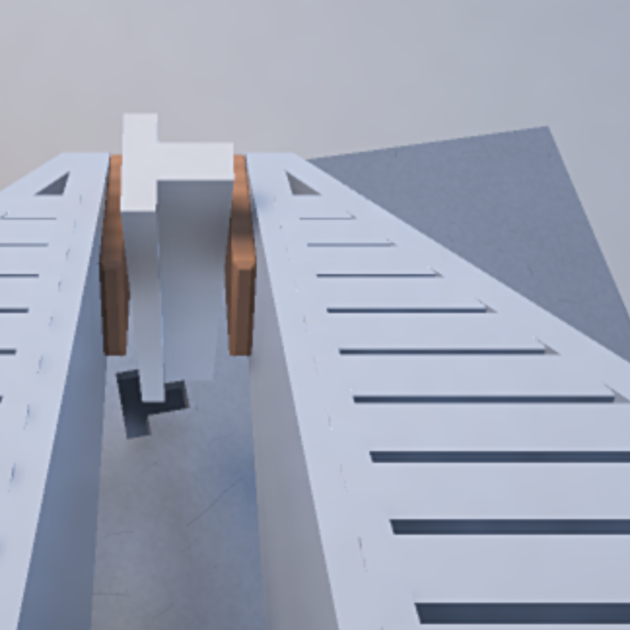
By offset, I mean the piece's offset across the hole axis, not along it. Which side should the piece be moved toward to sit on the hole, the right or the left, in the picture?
left
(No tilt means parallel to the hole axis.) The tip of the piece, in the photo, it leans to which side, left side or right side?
right
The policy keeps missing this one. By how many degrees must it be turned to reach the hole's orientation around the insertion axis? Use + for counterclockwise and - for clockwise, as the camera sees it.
11.5°
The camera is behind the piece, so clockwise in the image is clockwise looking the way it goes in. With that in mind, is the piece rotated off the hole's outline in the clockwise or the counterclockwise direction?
It's rotated off in the clockwise direction.
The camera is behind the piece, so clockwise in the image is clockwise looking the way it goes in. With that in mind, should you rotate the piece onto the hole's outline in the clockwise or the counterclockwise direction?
Rotate it in the counterclockwise direction.
